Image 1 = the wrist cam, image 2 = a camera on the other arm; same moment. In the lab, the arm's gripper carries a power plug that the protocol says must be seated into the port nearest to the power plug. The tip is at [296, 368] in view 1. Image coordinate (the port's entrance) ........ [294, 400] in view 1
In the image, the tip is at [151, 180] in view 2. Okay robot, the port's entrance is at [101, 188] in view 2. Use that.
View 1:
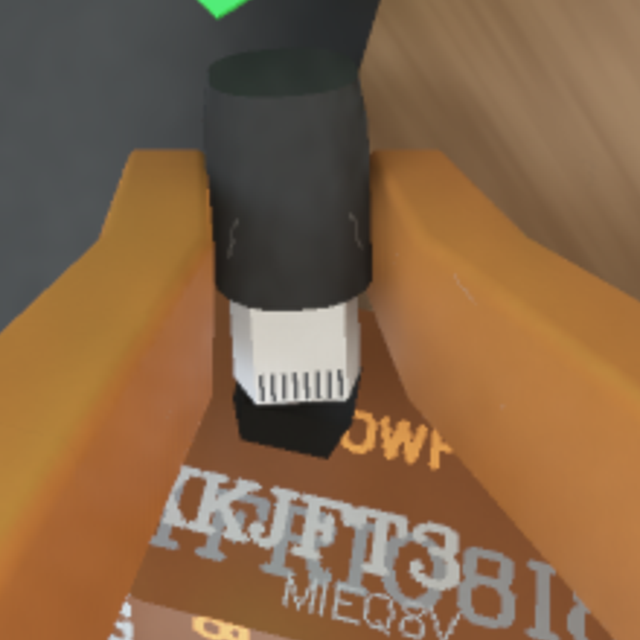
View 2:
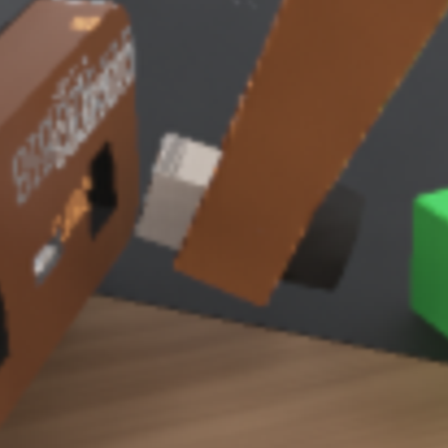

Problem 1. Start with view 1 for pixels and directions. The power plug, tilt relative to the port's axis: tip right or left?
Right

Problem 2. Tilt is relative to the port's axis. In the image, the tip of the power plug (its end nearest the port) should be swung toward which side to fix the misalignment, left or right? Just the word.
left

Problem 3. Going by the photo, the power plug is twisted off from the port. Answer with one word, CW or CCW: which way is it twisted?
CCW

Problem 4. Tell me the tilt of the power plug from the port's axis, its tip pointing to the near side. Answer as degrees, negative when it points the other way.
+19

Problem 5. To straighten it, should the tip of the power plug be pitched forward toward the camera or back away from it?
The tip should be pitched back away from the camera.

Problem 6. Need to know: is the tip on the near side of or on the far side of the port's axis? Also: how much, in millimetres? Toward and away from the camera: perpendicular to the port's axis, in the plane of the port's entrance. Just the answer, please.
Near side, 2.7 mm

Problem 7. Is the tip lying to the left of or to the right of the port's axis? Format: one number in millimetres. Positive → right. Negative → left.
-0.1
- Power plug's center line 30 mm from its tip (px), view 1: [284, 133]
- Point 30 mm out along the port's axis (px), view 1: [310, 229]
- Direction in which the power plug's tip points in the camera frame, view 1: [0.07, 0.96, 0.28]
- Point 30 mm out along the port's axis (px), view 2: [262, 206]
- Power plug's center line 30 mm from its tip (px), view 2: [310, 231]
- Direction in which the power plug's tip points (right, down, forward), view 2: [-0.95, -0.29, -0.16]
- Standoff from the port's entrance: 9.5 mm
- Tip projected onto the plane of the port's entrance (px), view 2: [100, 174]
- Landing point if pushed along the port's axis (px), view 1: [291, 418]
